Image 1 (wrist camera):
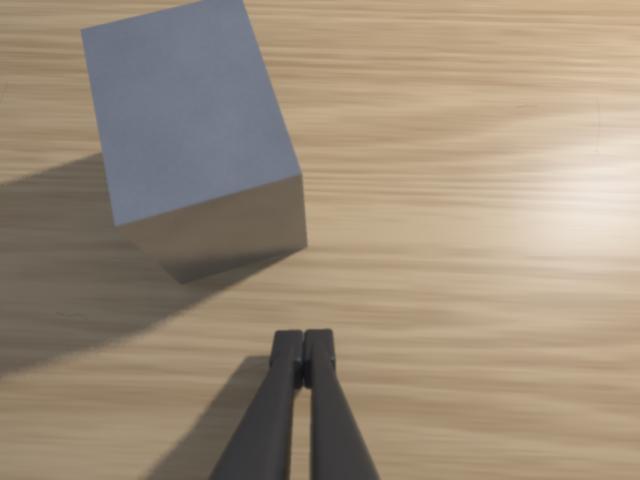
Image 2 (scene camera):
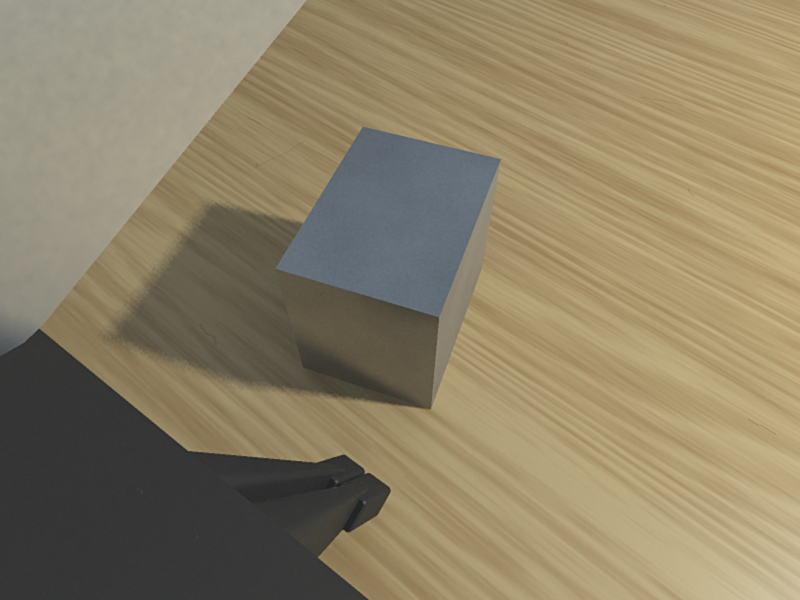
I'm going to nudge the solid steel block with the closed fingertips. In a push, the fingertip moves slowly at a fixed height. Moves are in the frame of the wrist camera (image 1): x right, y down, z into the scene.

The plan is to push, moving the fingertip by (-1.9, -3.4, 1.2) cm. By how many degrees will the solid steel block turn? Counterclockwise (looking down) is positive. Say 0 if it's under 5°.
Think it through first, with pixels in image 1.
The push goes from (304, 343) to (248, 232).
In image 1, it goes mostly up.
The center of mass is at (207, 151). Projected to the push's height, it's at (220, 179).
The push's line passes through the center of mass.
Pushing up, through the center of mass, slides it with almost no turn.
Answer: 0
